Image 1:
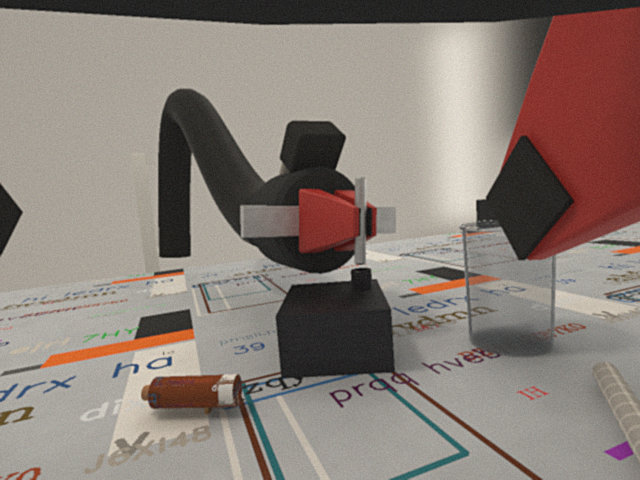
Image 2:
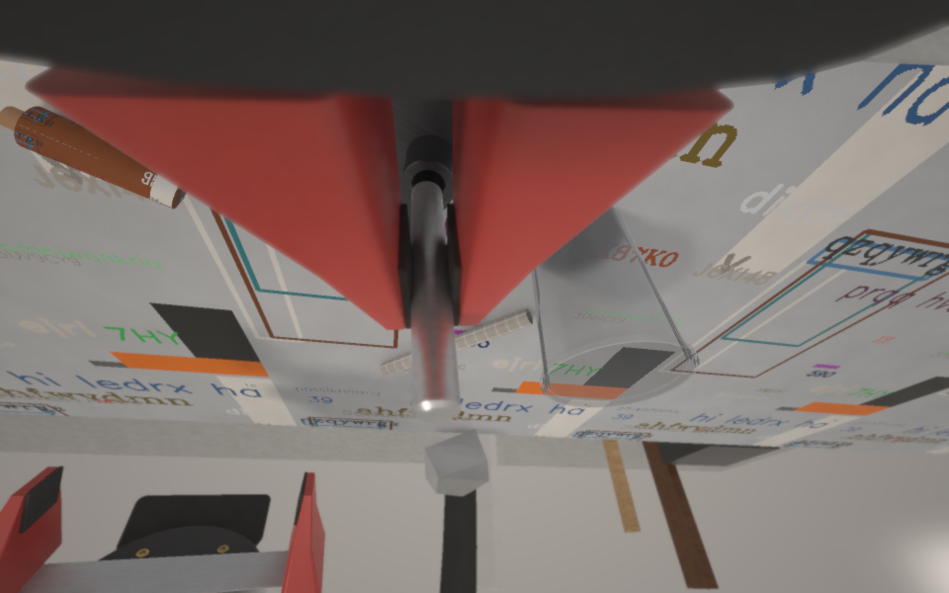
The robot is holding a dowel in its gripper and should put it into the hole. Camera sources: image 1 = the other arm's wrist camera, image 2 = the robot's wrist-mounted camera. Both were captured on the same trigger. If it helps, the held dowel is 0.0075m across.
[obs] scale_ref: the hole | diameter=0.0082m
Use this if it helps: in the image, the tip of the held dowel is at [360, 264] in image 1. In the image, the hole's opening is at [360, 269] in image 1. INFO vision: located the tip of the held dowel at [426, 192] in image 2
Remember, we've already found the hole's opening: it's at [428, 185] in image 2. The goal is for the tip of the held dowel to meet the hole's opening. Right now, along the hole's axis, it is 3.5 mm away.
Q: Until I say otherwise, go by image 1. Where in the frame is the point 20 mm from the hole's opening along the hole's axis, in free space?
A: [358, 238]
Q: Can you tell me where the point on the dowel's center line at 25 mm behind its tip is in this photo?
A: [360, 225]
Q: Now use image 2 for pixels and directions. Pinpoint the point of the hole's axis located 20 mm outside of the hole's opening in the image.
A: [422, 238]
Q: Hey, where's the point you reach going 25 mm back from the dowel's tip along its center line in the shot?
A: [430, 266]
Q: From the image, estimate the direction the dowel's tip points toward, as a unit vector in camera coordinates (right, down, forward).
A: [-0.11, -0.78, 0.62]
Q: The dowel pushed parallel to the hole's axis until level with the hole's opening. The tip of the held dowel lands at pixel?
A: [427, 184]
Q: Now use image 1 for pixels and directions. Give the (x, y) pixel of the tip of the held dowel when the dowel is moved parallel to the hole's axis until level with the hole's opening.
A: [360, 269]
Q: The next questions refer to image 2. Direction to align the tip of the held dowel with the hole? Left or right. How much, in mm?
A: right, 0.2 mm
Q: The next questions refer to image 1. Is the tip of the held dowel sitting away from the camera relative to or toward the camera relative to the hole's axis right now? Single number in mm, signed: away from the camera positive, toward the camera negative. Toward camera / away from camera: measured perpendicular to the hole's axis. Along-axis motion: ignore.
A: 0.0
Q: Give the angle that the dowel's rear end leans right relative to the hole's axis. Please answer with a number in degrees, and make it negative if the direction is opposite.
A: 4
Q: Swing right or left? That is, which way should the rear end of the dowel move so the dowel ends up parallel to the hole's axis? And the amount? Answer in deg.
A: left, 4°
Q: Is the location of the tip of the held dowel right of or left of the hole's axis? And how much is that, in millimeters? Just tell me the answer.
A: left, 0.3 mm
